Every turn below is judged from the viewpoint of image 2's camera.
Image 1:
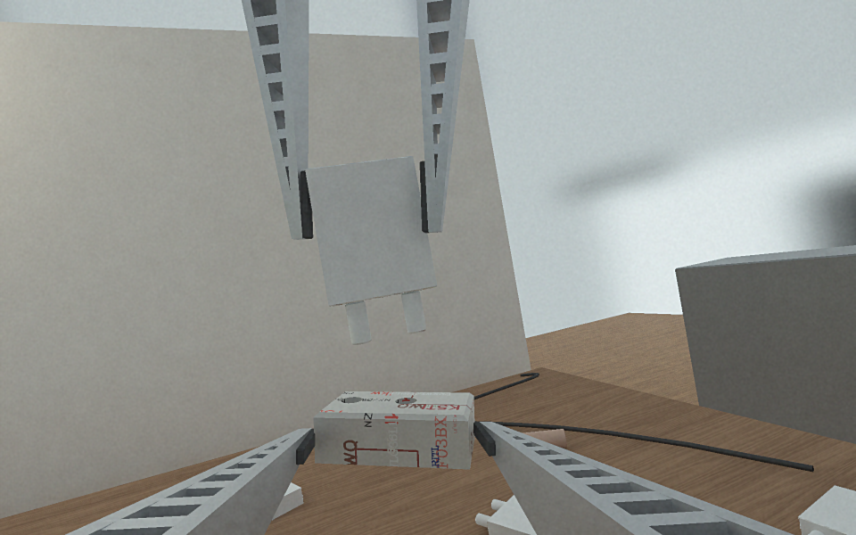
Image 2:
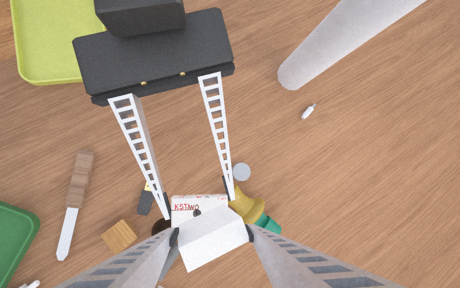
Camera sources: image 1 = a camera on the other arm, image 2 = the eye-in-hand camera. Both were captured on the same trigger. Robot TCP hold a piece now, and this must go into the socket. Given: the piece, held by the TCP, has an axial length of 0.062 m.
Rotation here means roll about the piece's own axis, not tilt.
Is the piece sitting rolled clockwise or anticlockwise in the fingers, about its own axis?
anticlockwise
